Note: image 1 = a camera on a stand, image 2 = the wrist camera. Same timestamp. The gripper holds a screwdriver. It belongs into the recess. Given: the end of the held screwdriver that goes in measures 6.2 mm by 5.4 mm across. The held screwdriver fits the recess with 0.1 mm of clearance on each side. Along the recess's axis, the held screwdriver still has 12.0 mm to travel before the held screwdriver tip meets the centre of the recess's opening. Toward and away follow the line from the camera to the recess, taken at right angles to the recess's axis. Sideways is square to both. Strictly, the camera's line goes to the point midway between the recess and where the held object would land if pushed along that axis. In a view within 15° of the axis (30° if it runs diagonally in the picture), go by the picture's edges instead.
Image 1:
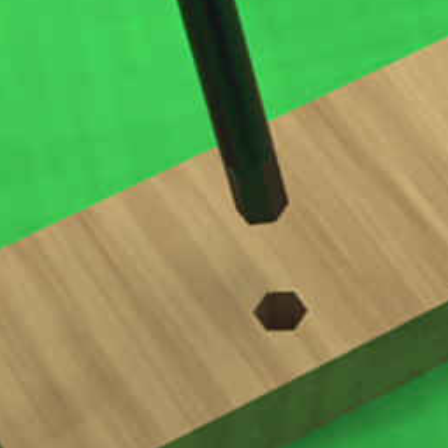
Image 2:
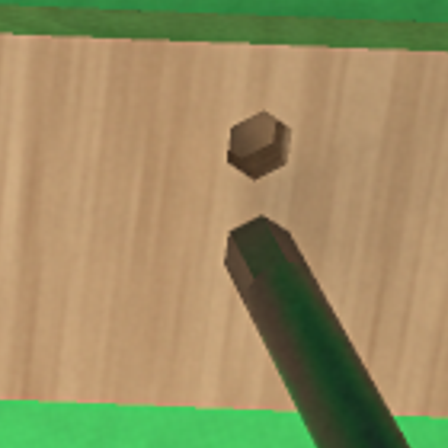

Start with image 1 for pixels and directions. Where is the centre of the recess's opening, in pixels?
(280, 311)
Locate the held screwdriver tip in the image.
(263, 208)
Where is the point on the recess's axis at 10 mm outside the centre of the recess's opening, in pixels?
(276, 258)
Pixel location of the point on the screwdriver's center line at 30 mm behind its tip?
(212, 25)
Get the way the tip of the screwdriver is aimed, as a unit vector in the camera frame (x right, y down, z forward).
[0.16, 0.75, 0.64]
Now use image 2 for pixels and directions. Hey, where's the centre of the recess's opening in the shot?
(259, 145)
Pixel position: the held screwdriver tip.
(255, 245)
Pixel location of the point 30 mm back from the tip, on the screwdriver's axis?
(342, 409)
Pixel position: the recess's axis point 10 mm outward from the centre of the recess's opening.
(278, 176)
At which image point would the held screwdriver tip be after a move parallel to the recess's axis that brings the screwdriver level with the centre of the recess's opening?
(233, 206)
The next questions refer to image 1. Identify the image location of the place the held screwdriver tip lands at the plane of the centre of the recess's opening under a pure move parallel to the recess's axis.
(267, 272)
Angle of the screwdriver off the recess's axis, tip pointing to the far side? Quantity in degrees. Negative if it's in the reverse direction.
-5
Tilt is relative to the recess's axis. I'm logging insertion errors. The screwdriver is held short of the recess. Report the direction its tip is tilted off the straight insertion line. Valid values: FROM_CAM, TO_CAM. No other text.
TO_CAM
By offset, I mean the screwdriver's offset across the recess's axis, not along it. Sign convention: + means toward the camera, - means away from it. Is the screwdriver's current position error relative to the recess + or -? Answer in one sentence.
The error is -.
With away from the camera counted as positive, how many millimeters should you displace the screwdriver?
-5.8 mm
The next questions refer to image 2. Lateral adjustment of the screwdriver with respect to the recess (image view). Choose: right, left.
Right
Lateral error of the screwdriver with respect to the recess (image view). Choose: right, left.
Left
